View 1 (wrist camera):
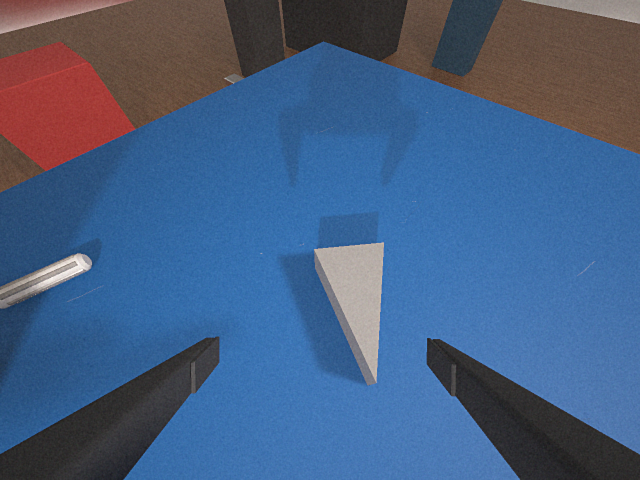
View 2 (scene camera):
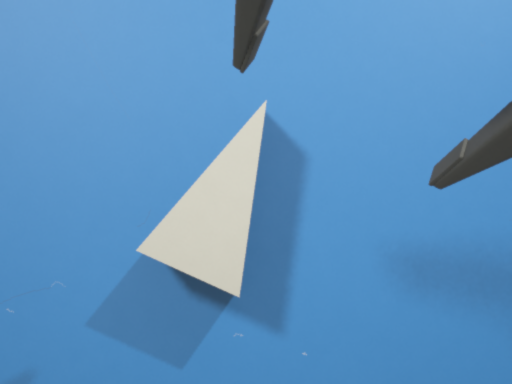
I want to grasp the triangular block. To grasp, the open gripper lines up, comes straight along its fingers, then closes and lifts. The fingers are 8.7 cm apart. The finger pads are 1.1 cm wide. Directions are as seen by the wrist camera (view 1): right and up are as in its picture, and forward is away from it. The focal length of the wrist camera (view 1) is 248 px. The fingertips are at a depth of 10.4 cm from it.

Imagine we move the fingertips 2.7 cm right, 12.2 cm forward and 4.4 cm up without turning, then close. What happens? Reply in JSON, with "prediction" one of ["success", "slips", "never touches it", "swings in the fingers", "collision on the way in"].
{"prediction": "never touches it"}

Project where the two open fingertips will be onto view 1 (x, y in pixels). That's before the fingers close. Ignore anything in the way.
(303, 242) and (399, 242)

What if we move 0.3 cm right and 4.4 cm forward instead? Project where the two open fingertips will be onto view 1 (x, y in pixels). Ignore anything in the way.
(254, 316) and (399, 317)
